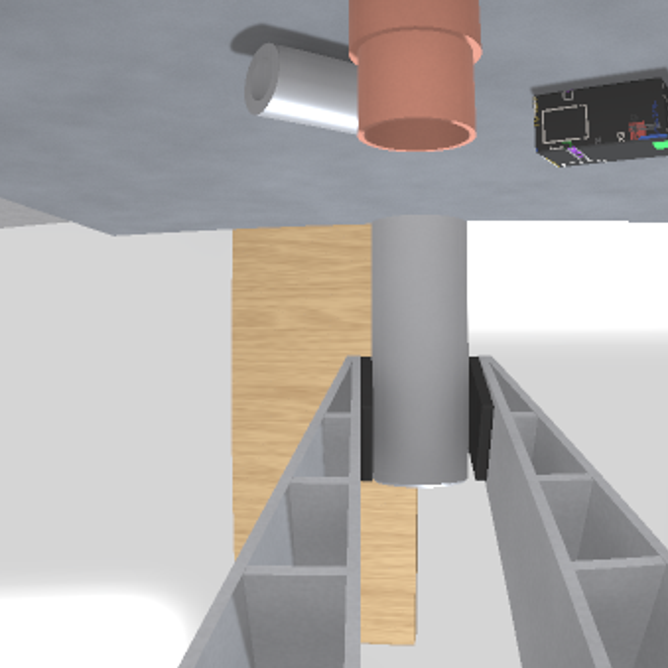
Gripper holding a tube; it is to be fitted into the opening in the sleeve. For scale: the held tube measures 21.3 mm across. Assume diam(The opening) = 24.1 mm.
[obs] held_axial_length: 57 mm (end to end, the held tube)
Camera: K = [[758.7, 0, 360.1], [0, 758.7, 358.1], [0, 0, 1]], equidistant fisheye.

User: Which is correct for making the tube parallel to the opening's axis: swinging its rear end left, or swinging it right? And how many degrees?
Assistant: 0 degrees

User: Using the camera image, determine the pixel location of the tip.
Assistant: [418, 223]

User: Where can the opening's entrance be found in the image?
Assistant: [416, 135]

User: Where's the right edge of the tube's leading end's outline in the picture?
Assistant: [466, 223]

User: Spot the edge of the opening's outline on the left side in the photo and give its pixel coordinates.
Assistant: [363, 136]

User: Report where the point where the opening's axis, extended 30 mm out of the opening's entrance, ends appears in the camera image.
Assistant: [418, 266]

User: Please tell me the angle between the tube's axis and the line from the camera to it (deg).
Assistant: 79 degrees

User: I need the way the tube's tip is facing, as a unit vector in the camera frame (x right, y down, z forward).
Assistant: [0.00, -1.00, 0.01]

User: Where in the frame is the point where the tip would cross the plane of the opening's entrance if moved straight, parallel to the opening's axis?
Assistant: [417, 136]

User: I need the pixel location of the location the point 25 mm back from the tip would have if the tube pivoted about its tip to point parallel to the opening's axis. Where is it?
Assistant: [419, 336]
